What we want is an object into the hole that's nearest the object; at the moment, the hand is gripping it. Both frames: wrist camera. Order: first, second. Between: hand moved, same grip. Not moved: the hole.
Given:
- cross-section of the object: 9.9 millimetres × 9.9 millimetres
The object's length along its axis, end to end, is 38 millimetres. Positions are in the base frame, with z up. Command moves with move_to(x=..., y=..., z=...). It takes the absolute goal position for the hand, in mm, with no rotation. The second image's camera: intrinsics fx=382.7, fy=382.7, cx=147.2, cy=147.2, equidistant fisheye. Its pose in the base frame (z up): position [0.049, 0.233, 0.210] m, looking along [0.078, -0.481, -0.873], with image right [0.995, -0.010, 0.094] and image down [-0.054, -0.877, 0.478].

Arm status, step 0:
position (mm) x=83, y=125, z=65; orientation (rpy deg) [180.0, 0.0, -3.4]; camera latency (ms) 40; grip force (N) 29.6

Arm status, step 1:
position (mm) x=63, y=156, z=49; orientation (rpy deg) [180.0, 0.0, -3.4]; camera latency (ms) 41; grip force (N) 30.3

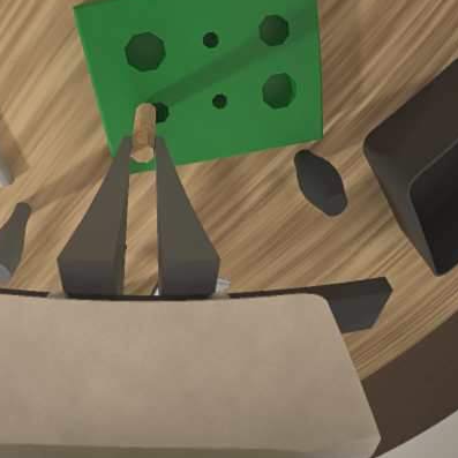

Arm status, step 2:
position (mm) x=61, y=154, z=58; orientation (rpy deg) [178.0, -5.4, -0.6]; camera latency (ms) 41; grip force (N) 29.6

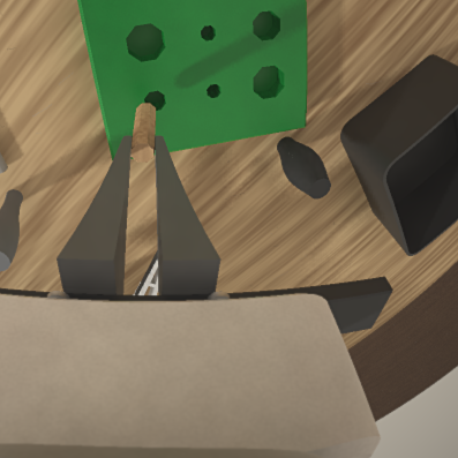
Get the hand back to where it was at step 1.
move_to(x=63, y=156, z=49)
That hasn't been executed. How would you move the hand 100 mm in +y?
move_to(x=61, y=254, z=58)
